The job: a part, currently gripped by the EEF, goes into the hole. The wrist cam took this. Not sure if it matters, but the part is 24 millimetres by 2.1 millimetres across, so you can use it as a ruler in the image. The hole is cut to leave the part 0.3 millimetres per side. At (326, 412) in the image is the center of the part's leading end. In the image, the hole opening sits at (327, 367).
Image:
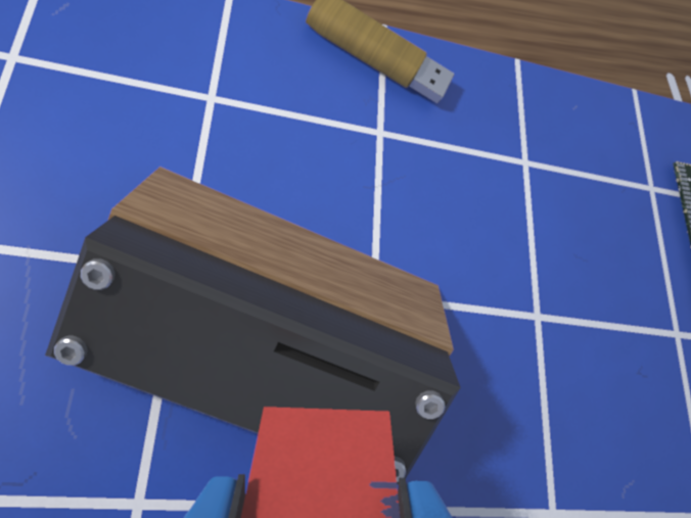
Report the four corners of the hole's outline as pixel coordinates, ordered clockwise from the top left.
(278, 341), (380, 381), (374, 391), (273, 351)
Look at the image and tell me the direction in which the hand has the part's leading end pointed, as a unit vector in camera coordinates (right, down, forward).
[0.01, -0.37, 0.93]
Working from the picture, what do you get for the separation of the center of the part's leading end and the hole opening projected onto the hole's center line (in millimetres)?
15.5
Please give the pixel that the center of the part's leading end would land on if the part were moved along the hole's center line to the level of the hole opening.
(327, 367)
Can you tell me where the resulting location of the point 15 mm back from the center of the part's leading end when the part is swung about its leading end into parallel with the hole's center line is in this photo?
(324, 471)
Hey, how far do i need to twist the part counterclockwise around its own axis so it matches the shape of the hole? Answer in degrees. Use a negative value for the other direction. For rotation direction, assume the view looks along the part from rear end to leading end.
-22
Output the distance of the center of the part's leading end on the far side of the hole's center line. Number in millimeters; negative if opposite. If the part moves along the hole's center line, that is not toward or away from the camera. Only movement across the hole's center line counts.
0.0
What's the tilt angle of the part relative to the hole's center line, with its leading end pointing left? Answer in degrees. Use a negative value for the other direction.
-1
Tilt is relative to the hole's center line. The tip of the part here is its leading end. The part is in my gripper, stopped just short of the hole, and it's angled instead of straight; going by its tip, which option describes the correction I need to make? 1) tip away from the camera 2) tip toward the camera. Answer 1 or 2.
1
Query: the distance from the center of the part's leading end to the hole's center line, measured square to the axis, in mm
0.1
